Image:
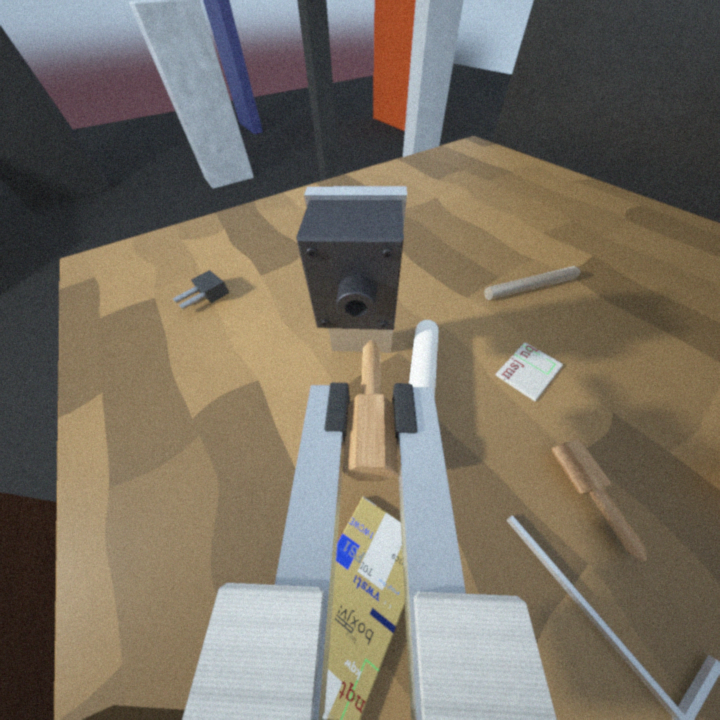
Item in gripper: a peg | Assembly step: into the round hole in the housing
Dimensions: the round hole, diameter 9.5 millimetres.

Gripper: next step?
Tilt the peg's rear end 4.4° farther from the camera, pivoting on its leading end. Move the peg 7.7 mm left and 10.2 mm closer to the camera. Then push it straight in.
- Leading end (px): (371,342)
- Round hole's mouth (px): (355,308)
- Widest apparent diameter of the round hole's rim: 23 px
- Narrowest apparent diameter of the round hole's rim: 16 px
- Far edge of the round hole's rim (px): (355,316)
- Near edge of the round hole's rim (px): (356,300)
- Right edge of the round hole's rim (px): (367,309)
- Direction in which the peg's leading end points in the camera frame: [0.04, -0.77, 0.64]
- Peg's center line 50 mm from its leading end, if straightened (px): (365,461)
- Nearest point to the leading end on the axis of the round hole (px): (354,324)
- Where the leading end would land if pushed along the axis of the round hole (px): (372,326)
